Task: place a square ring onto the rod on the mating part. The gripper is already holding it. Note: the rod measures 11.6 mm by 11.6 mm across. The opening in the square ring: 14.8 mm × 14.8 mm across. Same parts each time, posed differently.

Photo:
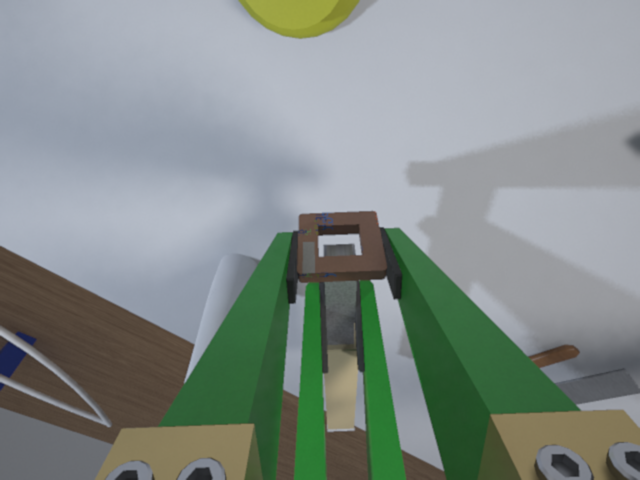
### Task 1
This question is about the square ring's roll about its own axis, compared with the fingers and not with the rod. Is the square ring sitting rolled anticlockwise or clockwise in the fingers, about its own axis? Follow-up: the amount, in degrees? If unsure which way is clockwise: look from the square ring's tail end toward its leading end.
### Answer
0°

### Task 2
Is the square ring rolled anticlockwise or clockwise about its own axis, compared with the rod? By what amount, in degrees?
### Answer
0°
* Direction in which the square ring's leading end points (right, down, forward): [0.03, 0.72, 0.70]
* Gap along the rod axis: 2.0 mm

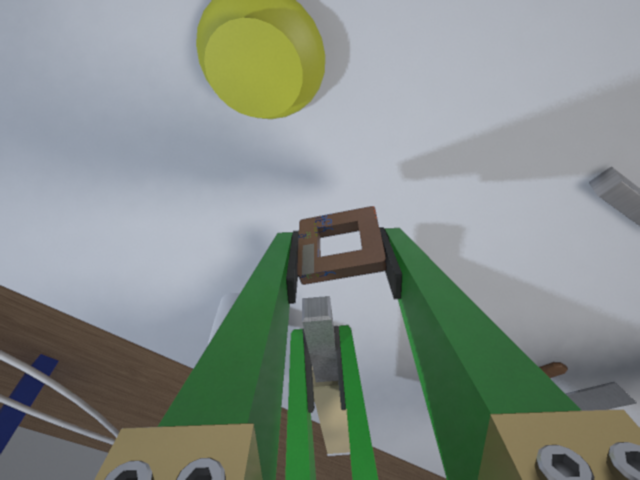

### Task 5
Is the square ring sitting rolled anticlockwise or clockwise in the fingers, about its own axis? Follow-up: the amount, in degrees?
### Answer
0°

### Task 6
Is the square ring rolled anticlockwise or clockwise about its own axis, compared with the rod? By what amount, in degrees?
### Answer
Clockwise, 1°
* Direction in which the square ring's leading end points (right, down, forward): [0.22, 0.73, 0.64]
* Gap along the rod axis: 29.7 mm

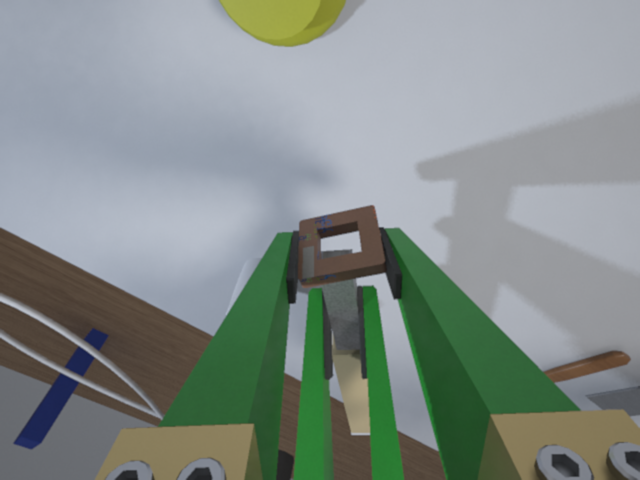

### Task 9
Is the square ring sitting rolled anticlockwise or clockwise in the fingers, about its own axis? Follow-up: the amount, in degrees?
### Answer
0°

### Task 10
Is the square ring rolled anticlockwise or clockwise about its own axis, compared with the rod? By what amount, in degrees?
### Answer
Anticlockwise, 4°
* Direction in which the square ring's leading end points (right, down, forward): [0.26, 0.69, 0.67]
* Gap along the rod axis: 2.7 mm

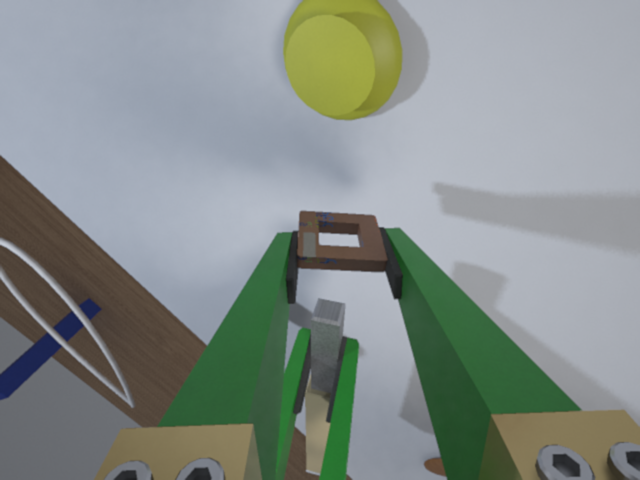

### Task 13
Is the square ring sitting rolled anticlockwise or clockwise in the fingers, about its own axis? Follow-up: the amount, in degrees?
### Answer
Anticlockwise, 1°

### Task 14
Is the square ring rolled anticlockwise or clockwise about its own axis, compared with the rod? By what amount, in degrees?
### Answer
Anticlockwise, 15°
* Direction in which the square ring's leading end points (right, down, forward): [-0.09, 0.84, 0.54]
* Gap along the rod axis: 31.3 mm

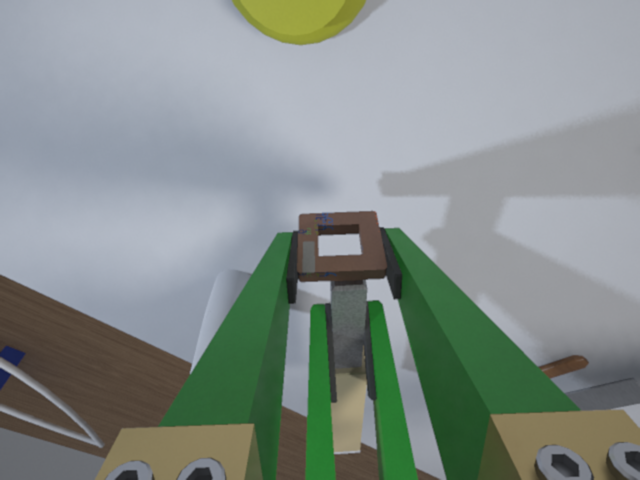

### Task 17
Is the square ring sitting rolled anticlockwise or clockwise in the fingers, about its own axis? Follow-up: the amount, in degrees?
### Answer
0°

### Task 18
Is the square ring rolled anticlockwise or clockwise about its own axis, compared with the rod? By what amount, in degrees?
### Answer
Clockwise, 2°
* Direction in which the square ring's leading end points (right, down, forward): [0.03, 0.72, 0.69]
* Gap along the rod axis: 0.2 mm

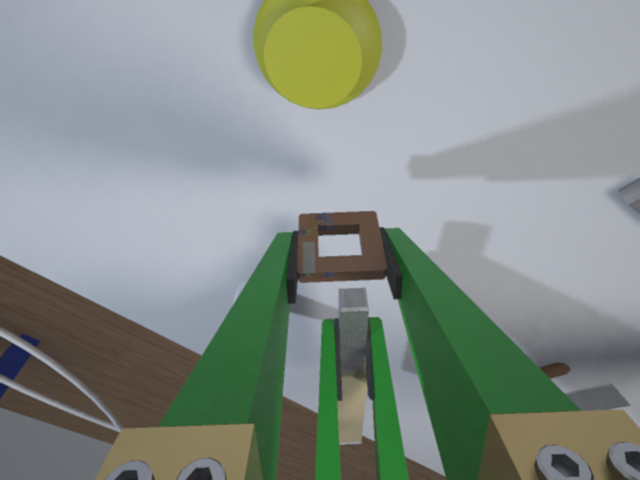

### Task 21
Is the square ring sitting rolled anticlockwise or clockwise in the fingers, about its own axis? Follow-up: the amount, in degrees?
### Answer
0°

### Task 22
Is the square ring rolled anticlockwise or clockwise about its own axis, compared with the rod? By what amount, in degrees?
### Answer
0°
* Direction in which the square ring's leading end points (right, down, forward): [0.03, 0.72, 0.70]
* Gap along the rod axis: 29.7 mm

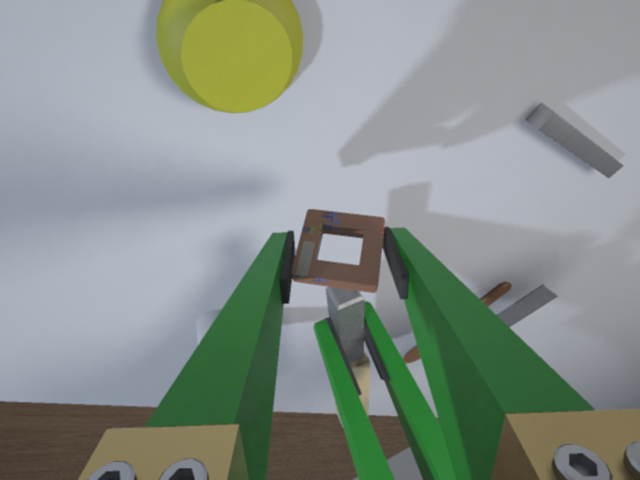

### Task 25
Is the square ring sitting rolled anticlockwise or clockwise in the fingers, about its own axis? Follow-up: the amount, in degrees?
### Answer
Clockwise, 12°

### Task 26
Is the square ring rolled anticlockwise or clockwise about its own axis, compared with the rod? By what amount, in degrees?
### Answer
Clockwise, 34°
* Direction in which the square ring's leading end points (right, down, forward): [0.03, 0.61, 0.79]
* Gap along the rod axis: 23.1 mm

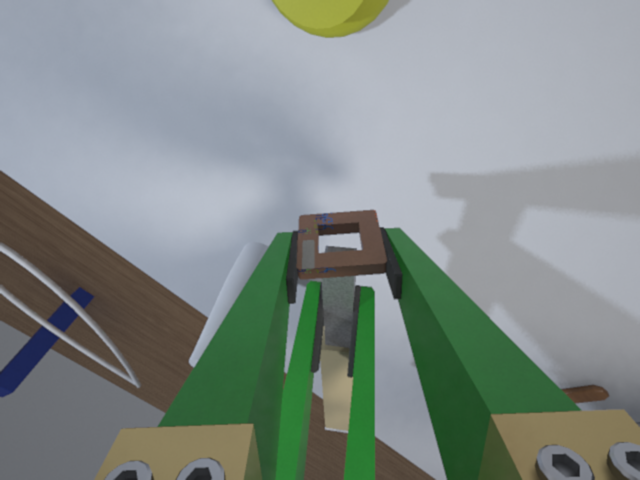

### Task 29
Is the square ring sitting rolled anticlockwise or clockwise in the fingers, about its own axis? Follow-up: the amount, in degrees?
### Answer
0°

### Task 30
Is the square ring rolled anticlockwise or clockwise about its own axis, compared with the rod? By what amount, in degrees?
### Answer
Anticlockwise, 10°
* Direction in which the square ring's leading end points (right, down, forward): [0.08, 0.77, 0.63]
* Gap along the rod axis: 3.0 mm
